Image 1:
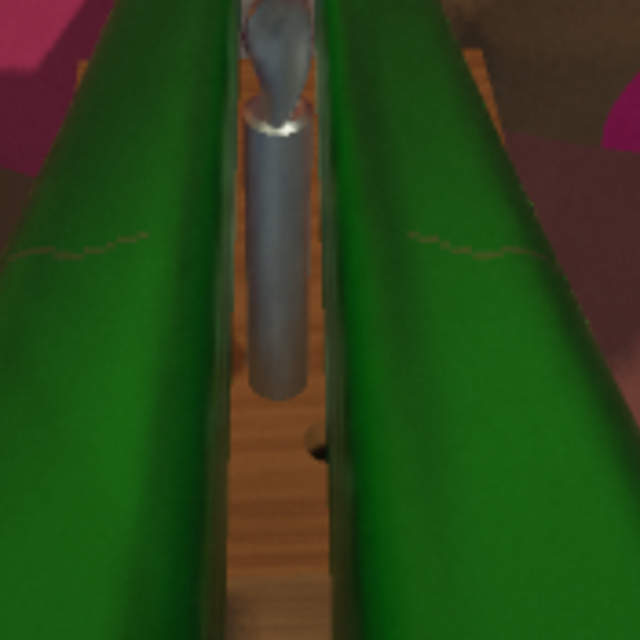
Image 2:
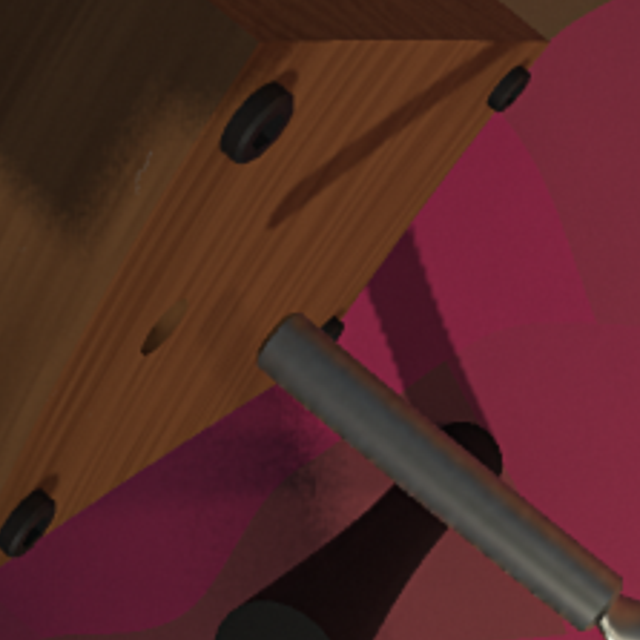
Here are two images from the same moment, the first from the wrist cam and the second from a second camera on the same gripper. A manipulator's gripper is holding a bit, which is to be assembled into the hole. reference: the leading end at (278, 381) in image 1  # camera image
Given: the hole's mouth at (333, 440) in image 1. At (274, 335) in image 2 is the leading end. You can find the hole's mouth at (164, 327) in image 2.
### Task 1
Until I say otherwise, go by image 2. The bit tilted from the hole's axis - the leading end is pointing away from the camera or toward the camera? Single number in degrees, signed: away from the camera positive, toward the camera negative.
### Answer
0
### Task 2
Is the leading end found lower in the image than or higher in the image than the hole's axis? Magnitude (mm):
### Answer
4.5 mm higher
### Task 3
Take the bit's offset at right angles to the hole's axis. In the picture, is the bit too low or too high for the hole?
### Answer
It's too high in the picture.
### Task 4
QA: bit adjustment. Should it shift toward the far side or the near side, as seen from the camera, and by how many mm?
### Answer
Far side, 1.1 mm
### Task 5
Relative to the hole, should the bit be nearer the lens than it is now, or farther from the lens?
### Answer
Farther
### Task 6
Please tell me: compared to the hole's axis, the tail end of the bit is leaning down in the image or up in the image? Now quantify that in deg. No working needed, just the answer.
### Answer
0°
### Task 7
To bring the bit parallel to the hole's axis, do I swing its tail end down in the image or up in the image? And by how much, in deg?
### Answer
0°
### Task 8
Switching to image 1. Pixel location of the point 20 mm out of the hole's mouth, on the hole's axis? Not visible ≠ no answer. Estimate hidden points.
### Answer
(339, 282)
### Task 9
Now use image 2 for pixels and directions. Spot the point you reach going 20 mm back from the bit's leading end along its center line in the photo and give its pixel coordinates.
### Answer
(493, 518)
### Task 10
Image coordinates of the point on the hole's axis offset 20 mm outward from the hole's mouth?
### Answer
(375, 506)
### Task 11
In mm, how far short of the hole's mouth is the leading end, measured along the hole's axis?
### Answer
6.9 mm
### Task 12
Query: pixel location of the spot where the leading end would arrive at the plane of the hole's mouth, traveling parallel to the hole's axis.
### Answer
(202, 273)
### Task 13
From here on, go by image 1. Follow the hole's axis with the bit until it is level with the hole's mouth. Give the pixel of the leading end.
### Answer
(278, 432)
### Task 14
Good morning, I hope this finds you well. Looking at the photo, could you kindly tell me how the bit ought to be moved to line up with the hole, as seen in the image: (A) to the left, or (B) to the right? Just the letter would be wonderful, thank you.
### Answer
B
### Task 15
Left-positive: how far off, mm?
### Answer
4.6 mm
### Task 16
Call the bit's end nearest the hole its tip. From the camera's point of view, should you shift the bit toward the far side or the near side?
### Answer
The near side
